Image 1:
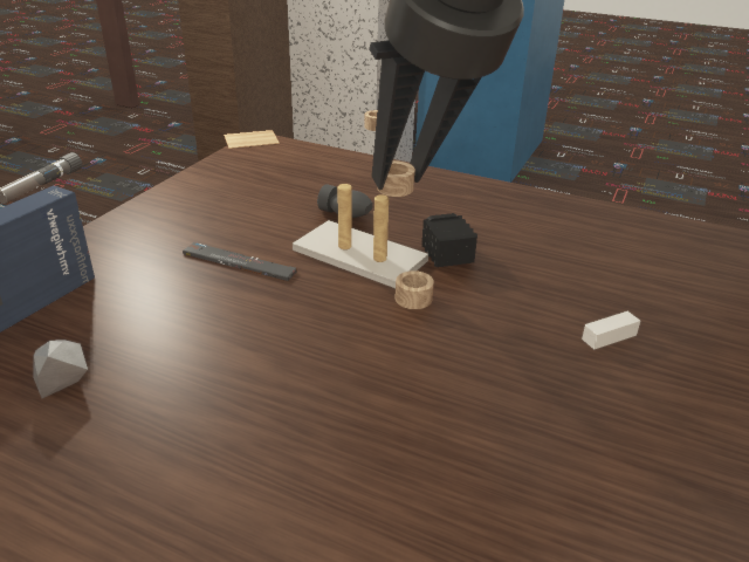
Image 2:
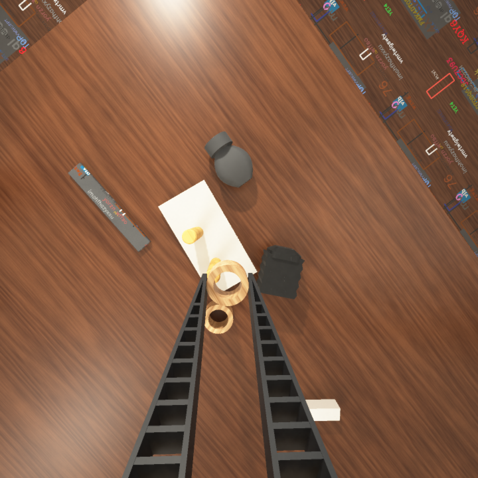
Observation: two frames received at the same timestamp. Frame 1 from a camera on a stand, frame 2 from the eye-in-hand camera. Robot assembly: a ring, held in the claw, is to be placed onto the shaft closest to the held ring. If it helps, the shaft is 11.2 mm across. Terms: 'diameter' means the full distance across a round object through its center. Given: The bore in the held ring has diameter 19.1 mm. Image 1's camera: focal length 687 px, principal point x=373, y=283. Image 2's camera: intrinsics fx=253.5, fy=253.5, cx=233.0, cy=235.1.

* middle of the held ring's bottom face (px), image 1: x=395, y=188
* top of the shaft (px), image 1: x=381, y=197
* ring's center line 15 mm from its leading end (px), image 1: x=396, y=170
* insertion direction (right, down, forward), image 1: [-0.02, 0.84, 0.54]
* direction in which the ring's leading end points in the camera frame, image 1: [-0.02, 0.82, 0.58]
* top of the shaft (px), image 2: x=212, y=276
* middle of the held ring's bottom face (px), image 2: x=227, y=278
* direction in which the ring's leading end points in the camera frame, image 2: [-0.01, -0.11, 0.99]
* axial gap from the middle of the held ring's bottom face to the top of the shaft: 5.6 mm
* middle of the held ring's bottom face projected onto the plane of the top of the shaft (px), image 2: x=227, y=277
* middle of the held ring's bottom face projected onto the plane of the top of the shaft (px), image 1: x=394, y=195
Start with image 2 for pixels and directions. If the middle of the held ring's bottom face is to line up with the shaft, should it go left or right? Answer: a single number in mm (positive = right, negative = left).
-11.2
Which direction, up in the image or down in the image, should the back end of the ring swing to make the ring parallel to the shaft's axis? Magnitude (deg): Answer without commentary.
up, 2°
